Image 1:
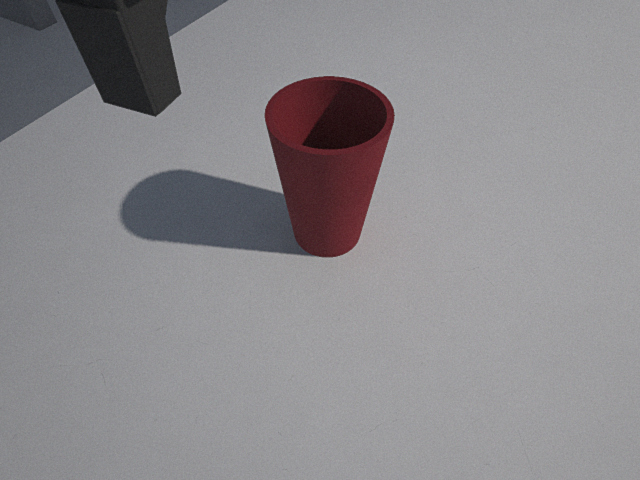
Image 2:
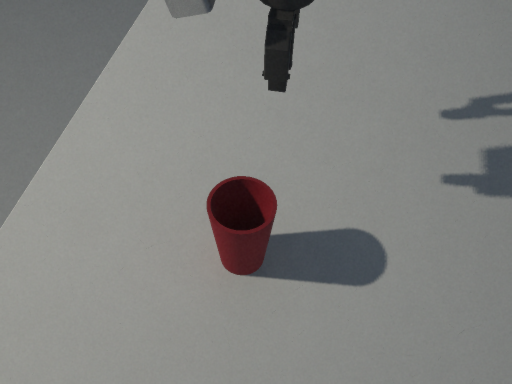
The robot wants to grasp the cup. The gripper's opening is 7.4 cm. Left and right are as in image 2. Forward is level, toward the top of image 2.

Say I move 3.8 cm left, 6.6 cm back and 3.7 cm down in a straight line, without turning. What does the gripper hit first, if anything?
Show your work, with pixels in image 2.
Path of the gripper's tip: [284, 54] to [241, 136]
Height above the table: 14.5 cm to 10.8 cm
Nothing is in the way.
Answer: Nothing
